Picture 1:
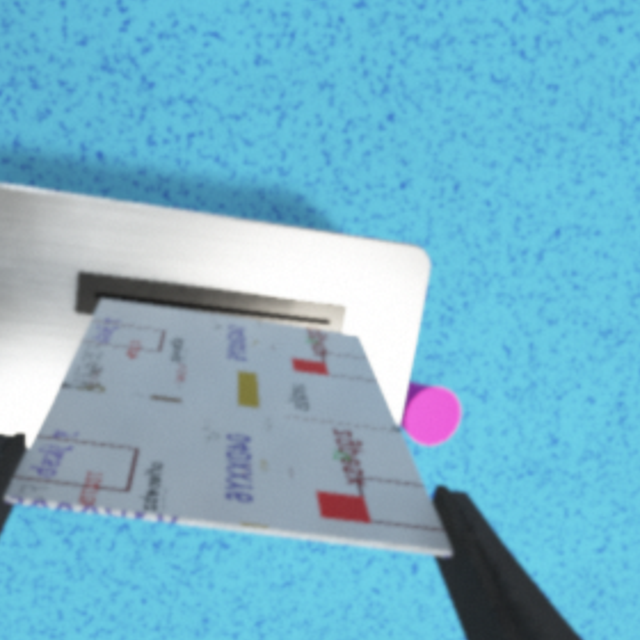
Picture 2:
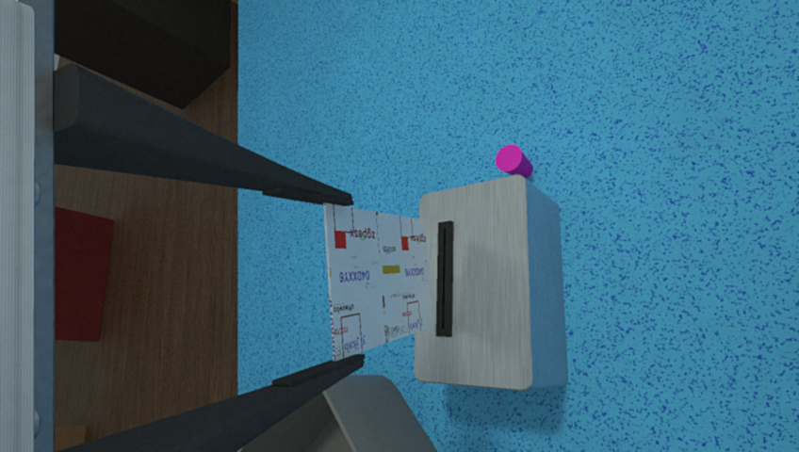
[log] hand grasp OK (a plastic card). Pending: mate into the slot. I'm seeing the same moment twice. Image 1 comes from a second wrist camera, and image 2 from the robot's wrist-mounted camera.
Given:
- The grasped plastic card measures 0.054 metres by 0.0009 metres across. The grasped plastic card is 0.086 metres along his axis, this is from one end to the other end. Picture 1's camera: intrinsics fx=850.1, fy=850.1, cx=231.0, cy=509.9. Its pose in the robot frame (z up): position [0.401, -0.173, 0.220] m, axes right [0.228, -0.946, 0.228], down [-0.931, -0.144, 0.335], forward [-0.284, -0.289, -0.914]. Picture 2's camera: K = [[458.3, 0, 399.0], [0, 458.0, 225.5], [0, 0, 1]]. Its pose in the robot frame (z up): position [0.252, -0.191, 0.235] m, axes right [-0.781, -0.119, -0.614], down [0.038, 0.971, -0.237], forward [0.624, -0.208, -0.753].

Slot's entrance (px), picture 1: (216, 309)
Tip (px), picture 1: (231, 318)
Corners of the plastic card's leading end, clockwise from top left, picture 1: (108, 299), (353, 333), (352, 337), (108, 303)
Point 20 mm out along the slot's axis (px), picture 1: (237, 320)
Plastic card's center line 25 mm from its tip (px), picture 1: (231, 358)
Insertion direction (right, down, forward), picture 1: [-0.23, -0.33, 0.91]
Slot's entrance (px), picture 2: (443, 277)
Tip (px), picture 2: (428, 272)
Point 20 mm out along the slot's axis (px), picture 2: (422, 271)
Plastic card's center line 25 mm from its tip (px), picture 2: (406, 274)
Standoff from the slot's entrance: 15.2 mm
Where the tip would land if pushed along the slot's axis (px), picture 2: (444, 277)
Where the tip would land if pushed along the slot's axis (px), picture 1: (216, 309)
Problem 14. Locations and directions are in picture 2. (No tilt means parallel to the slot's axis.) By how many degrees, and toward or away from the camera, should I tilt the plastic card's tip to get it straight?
13.9 degrees, toward the camera.
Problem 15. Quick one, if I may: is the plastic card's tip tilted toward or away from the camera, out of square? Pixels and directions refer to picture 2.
Away
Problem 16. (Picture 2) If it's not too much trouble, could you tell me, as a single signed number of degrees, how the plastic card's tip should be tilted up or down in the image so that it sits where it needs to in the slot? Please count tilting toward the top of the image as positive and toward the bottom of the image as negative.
-7.9°
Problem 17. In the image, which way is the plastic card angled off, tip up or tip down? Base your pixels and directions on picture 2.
Tip up
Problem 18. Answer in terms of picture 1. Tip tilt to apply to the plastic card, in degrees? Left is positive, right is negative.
+13.0°
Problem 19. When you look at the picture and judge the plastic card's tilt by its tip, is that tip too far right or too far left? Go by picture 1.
The tip is too far right.
